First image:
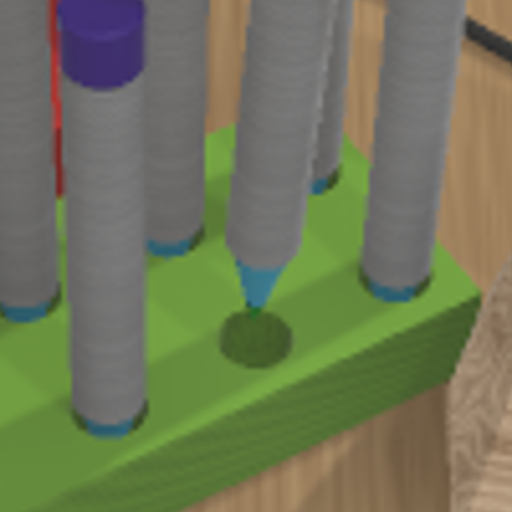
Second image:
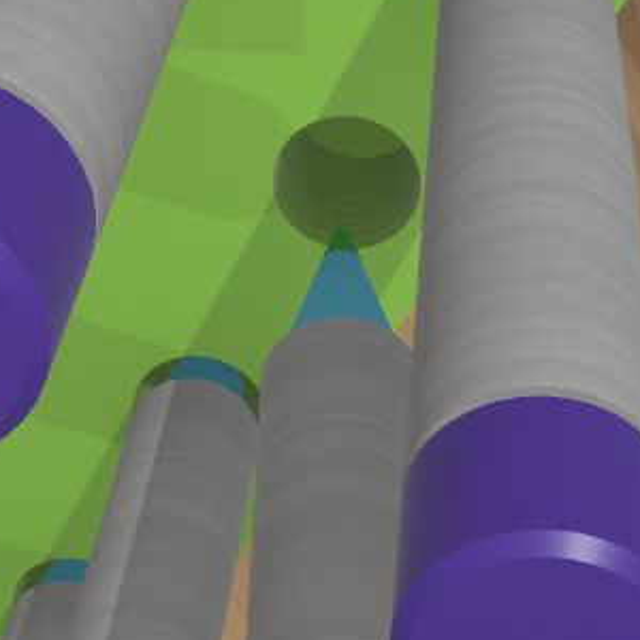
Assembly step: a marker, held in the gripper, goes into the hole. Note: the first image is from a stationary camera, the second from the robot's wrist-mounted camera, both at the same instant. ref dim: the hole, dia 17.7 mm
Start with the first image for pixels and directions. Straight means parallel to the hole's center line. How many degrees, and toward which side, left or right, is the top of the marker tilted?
2.4 degrees, right

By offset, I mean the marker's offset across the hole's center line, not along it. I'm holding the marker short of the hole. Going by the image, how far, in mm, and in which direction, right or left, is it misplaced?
1 mm, left

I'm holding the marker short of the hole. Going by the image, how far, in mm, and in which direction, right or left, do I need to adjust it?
1 mm, right

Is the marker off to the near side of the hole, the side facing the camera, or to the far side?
near

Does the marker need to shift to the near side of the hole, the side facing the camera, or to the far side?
far

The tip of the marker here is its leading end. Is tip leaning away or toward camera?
away

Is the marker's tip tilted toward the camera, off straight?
No.
